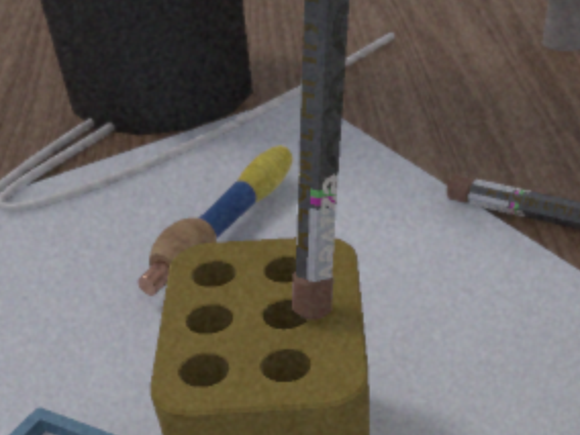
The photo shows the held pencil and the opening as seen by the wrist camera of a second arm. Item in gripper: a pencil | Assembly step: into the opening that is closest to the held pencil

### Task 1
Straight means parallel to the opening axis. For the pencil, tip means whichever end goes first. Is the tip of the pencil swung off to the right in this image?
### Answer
No.

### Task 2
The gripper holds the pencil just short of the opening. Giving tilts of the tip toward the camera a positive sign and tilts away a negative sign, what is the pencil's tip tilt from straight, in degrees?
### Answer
+9°

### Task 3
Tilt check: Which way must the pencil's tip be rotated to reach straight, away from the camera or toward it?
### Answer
The tip must be rotated 9° away from the camera.

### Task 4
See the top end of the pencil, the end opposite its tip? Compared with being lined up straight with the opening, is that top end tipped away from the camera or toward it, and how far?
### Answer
Away from the camera, 9 degrees.

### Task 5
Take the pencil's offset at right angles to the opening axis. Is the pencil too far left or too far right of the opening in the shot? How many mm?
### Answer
Right, 5.2 mm

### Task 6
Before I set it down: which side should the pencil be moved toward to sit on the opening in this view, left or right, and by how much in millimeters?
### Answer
Left, 5.2 millimeters

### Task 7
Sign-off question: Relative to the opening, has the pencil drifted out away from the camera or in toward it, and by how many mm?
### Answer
In toward the camera, 1.3 mm

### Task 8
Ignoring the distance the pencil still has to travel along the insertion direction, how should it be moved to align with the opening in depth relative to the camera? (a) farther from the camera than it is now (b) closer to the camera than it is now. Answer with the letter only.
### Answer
a

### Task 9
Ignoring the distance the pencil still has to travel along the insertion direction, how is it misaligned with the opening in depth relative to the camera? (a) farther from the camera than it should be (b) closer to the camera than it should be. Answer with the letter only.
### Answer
b
